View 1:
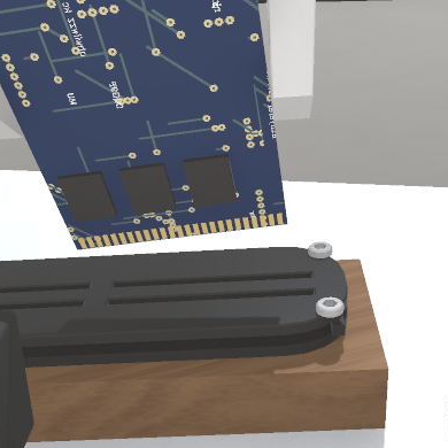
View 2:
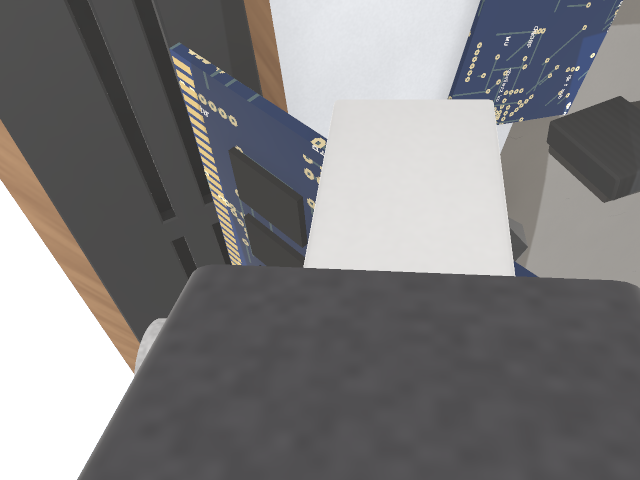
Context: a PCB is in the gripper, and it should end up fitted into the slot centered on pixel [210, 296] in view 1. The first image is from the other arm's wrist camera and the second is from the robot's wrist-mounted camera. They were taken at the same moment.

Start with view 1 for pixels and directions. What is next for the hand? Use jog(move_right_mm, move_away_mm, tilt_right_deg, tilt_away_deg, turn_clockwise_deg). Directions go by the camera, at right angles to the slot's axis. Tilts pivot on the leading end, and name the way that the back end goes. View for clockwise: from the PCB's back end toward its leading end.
jog(5.5, -1.4, 7, 19, 0)

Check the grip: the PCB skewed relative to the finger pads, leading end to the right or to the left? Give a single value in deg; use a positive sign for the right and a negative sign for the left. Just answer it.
4
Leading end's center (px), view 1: [181, 235]
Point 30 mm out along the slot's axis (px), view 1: [198, 183]
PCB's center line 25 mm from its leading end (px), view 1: [156, 153]
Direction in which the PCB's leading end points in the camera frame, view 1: [0.15, 0.59, 0.79]
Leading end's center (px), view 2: [211, 181]
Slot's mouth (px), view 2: [176, 96]
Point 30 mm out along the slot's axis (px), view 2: [238, 207]
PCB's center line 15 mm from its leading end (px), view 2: [275, 231]
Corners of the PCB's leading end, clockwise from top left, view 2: [169, 51], [179, 45], [239, 266], [233, 271]
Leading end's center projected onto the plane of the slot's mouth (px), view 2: [180, 124]
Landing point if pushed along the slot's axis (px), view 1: [188, 295]
